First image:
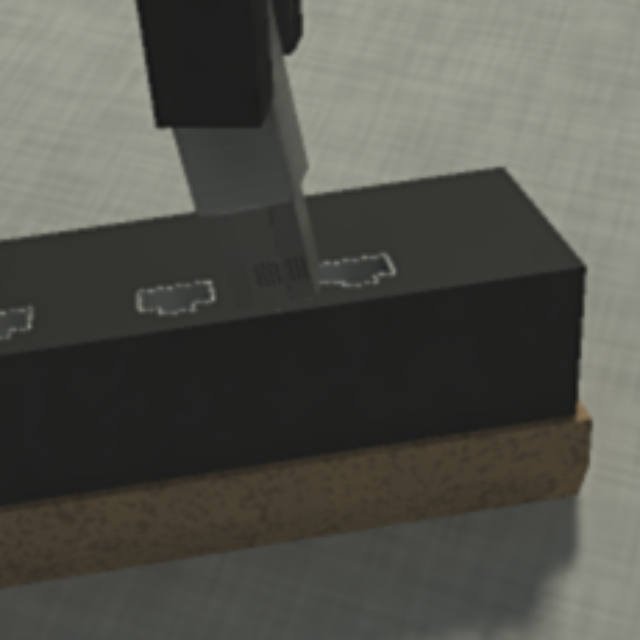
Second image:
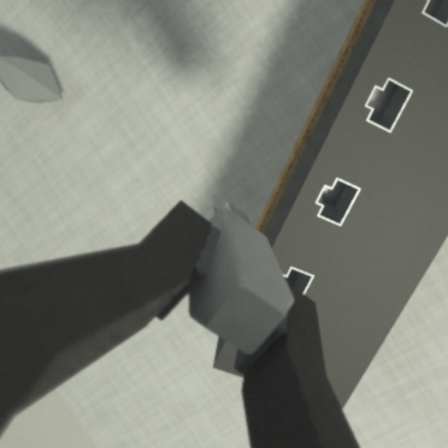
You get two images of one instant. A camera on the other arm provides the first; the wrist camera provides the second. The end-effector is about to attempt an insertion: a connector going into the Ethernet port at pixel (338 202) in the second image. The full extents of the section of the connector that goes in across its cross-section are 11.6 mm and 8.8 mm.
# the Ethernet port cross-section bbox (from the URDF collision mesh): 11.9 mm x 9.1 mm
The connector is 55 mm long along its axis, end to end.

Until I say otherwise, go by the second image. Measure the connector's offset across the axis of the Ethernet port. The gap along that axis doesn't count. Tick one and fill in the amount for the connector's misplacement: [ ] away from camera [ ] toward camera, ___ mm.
Away from camera, 2 mm
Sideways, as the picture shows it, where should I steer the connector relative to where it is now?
Further right
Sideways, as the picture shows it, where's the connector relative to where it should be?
Too far left
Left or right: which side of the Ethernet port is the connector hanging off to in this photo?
left
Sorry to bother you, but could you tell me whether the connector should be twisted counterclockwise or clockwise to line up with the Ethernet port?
Counterclockwise
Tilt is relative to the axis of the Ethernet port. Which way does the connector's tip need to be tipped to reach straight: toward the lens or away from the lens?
Toward the lens, by 3.6°.
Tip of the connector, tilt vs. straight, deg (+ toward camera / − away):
-3.6°
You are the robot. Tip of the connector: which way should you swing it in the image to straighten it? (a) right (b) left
a
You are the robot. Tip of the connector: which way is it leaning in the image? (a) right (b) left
b
